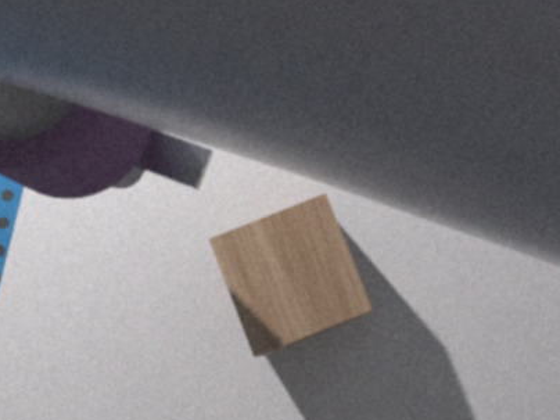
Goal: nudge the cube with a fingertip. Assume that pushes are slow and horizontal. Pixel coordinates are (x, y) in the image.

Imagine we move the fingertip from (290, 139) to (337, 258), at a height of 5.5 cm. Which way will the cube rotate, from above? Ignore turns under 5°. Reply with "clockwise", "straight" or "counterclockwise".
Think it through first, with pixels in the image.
In the image, it goes mostly down.
The center of mass is at (293, 278). Projected to the push's height, it's at (290, 274).
The push's line passes right of the center of mass.
Pushing down, right of the center of mass, turns it clockwise.
Answer: clockwise
